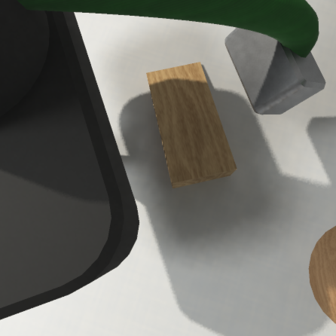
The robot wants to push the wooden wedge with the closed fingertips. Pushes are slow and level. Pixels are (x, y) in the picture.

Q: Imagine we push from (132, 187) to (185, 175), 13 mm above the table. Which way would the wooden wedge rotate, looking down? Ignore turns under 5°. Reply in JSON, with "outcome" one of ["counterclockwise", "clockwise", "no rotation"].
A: {"outcome": "counterclockwise"}

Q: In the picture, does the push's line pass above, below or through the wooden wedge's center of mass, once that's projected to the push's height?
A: Below it

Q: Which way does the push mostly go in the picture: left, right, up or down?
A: right
